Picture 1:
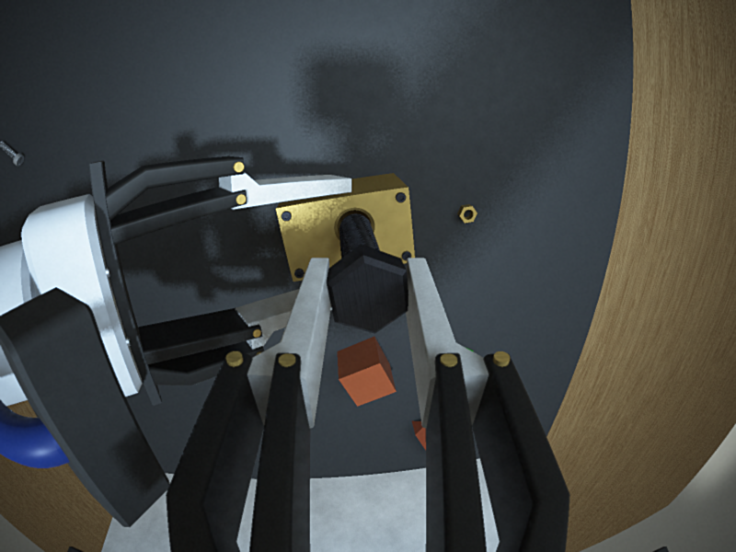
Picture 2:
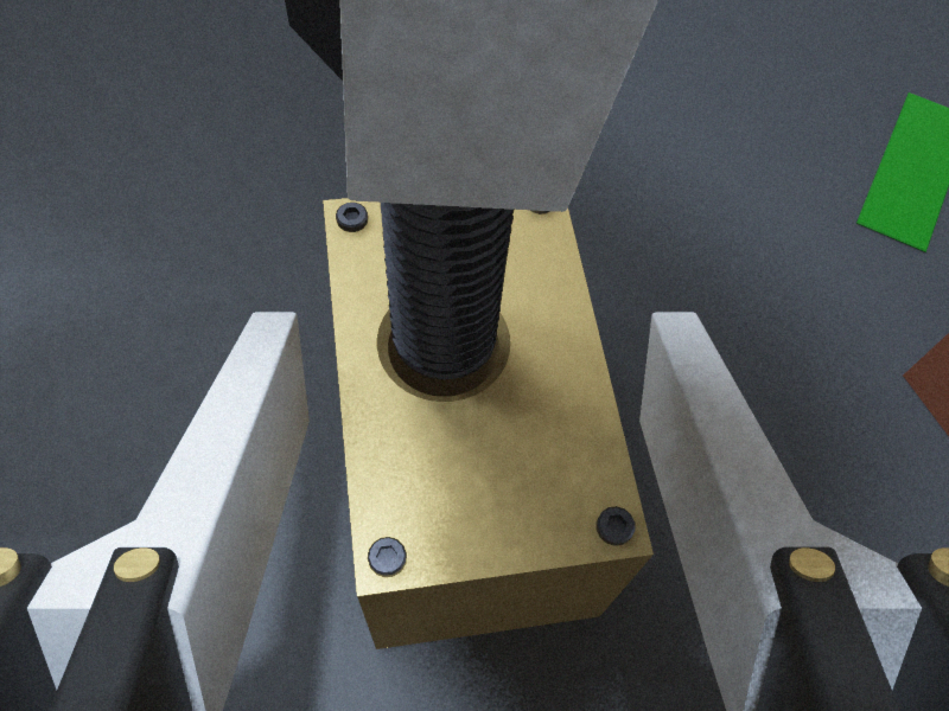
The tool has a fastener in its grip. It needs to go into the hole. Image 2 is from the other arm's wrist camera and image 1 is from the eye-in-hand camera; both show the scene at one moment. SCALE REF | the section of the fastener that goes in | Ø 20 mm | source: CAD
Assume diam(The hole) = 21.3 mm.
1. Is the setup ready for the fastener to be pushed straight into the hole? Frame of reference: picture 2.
Yes. It's lined up and straight, so push it straight in.
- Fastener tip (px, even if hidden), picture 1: [355, 228]
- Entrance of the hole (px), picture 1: [354, 227]
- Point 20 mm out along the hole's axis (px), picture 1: [356, 238]
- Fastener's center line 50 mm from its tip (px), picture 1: [361, 260]
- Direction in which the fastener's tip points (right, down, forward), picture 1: [-0.10, -0.43, 0.90]
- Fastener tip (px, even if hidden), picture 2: [444, 334]
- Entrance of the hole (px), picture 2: [443, 341]
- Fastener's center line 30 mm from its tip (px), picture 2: [446, 241]
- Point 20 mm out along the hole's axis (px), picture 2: [445, 284]
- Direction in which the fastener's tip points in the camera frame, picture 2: [-0.04, 0.46, 0.88]
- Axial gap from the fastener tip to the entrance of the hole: 2.2 mm
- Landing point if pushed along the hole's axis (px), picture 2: [444, 340]
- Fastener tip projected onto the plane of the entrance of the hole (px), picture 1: [354, 227]
